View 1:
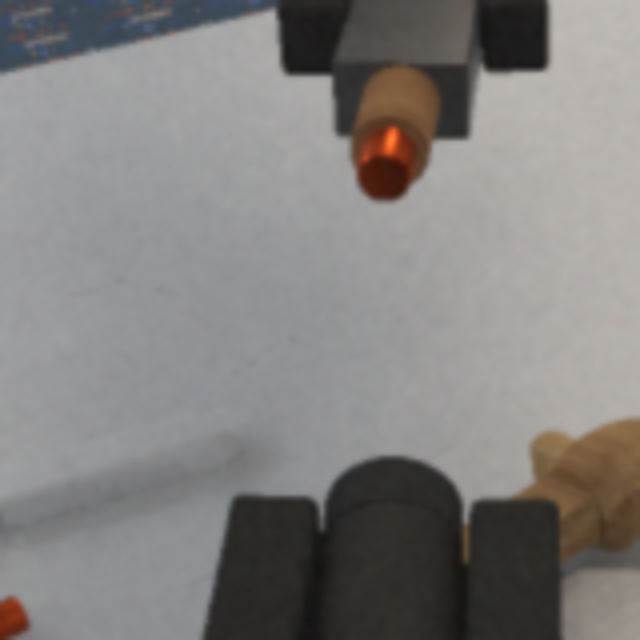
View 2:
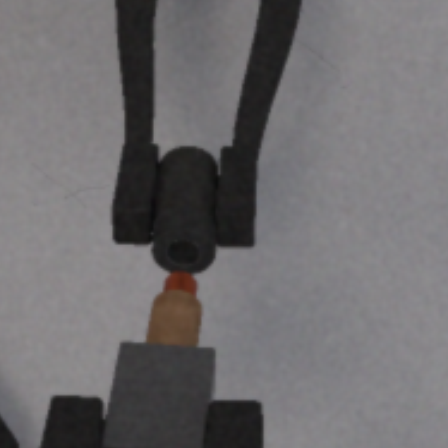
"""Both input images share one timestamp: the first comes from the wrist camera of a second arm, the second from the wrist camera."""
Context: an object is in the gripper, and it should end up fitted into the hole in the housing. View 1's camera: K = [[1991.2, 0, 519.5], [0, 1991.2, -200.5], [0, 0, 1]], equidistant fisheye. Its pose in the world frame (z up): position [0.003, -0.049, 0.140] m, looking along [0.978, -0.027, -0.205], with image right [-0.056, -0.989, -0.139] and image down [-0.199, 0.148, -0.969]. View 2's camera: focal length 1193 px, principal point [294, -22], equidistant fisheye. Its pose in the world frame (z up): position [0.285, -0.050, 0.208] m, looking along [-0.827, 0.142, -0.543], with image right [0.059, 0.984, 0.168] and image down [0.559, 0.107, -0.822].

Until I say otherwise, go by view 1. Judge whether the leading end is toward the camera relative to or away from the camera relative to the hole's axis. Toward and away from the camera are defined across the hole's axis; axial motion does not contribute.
Toward
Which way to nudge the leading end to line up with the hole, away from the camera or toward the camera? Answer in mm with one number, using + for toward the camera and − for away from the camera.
-17
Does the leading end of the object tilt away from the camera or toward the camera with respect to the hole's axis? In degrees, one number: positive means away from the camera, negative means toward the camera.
0
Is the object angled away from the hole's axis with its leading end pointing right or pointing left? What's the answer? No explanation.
Left
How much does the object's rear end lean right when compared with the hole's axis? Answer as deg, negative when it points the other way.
4
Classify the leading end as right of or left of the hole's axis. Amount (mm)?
Left, 2 mm
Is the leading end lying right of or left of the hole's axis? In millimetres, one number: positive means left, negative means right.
2
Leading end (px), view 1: [383, 179]
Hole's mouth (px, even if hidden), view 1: [394, 509]
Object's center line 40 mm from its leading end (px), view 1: [422, 8]
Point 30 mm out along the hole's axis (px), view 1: [402, 321]
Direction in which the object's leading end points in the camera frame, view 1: [-0.04, 0.28, -0.96]
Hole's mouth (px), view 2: [183, 253]
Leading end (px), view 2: [181, 283]
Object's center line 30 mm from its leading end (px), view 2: [156, 439]
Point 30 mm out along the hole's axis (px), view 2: [176, 383]
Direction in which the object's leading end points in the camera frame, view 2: [0.03, -0.49, 0.87]
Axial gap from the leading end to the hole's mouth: 25 mm
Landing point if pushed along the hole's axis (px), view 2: [187, 176]
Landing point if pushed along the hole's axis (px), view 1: [373, 327]
